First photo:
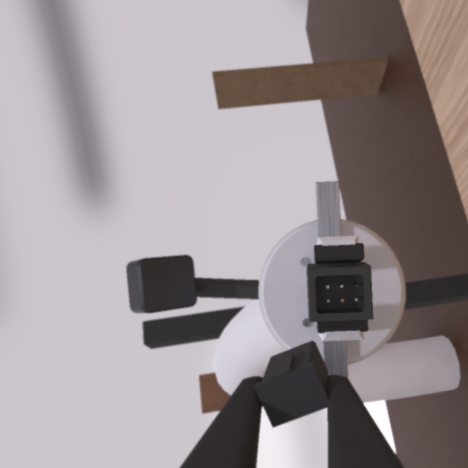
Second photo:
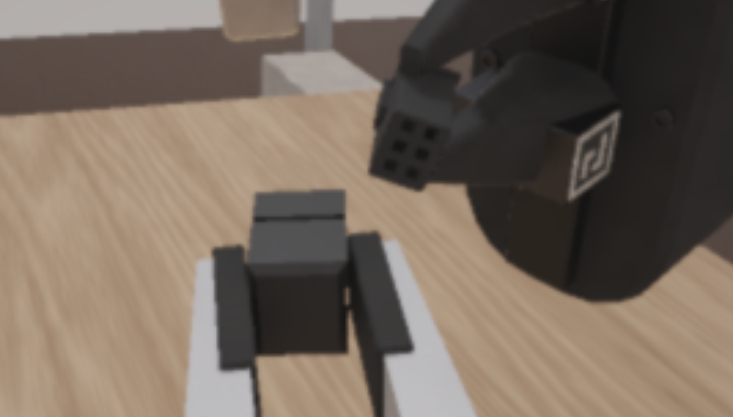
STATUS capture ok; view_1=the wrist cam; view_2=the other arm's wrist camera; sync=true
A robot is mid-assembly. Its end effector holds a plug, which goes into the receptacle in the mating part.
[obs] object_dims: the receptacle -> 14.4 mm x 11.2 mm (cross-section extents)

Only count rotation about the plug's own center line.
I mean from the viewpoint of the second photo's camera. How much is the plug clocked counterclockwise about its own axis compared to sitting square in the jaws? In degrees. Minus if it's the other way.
-20.5

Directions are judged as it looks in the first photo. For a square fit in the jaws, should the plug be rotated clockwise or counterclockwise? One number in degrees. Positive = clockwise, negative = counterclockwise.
+20.5

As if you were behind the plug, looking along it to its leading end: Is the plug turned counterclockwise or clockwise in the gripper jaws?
Counterclockwise
